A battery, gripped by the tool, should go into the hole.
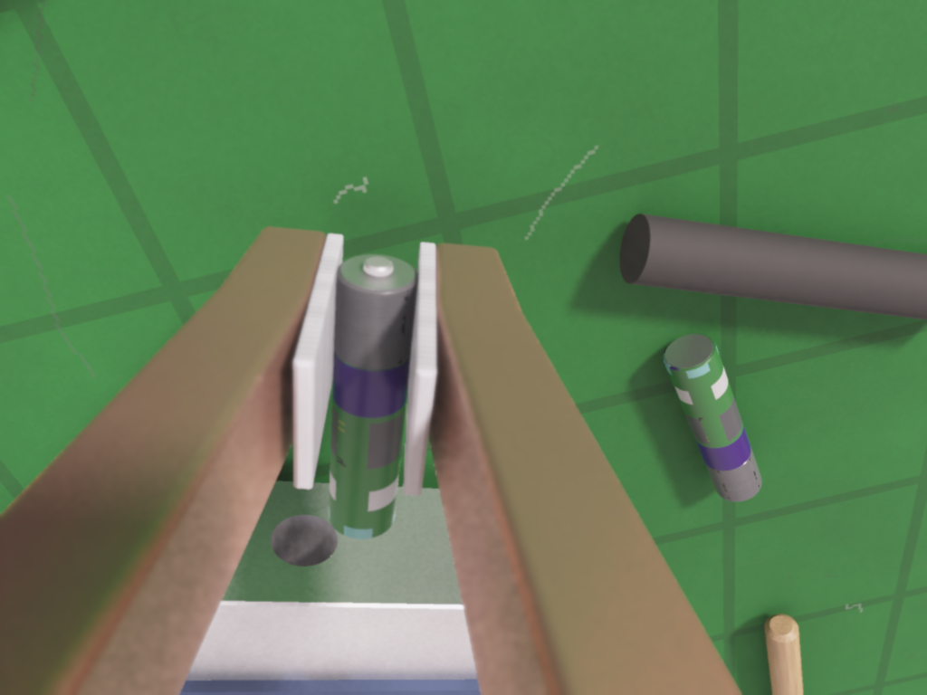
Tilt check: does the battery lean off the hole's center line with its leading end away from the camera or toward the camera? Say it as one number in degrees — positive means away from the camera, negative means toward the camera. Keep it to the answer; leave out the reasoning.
-1

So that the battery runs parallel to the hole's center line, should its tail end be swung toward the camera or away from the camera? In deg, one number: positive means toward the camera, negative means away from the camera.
+1

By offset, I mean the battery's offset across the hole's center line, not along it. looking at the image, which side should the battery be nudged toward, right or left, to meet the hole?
left

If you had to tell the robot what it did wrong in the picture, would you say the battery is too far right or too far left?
I'd say it's too far right.

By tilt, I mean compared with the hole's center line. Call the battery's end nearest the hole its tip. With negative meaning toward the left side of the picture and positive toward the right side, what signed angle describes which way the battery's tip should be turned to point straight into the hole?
-4°

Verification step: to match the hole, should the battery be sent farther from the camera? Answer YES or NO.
YES

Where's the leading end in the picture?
(361, 515)

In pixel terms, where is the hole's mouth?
(304, 539)

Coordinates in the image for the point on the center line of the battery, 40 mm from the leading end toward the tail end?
(376, 298)

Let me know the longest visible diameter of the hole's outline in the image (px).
67 px

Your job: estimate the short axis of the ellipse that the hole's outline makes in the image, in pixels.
51 px

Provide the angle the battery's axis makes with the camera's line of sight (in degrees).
44 deg

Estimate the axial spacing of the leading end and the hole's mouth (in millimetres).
23 mm

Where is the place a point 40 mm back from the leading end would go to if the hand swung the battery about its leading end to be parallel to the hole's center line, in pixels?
(396, 304)

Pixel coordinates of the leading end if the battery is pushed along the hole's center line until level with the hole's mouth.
(347, 606)

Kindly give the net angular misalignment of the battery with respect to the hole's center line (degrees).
4 deg
